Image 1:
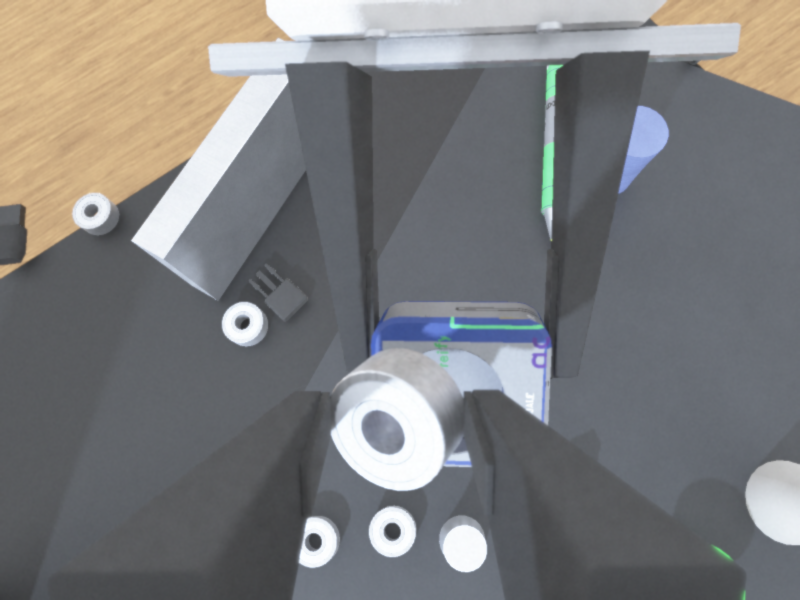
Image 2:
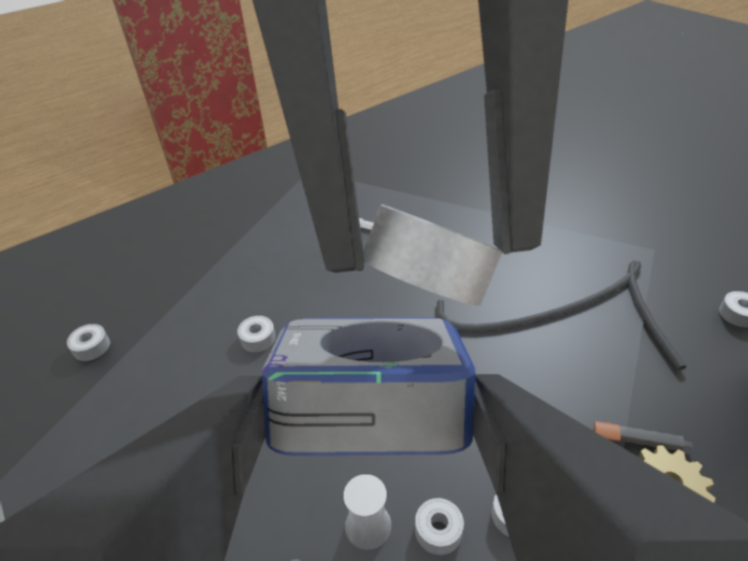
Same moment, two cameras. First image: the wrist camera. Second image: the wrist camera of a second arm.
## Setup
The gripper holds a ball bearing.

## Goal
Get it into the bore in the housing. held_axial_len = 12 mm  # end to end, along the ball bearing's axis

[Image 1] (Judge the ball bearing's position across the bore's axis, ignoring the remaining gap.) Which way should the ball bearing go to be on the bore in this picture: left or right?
right
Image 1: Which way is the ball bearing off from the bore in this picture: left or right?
left
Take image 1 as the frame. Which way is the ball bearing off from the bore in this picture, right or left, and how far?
Left, 9 mm
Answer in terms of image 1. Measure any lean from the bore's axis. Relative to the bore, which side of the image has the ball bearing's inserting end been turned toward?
Right
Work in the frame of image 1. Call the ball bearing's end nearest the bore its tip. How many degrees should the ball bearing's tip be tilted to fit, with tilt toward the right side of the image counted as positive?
-20°
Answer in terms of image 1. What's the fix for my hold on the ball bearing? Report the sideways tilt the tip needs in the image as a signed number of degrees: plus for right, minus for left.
-20°
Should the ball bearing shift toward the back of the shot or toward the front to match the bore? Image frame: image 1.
Toward the back
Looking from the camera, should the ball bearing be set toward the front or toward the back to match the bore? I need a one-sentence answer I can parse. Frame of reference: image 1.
It should be set toward the back.
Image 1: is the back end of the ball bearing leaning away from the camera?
yes
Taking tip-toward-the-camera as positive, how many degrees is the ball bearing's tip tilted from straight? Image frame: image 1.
8 degrees
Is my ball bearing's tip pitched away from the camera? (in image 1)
No.
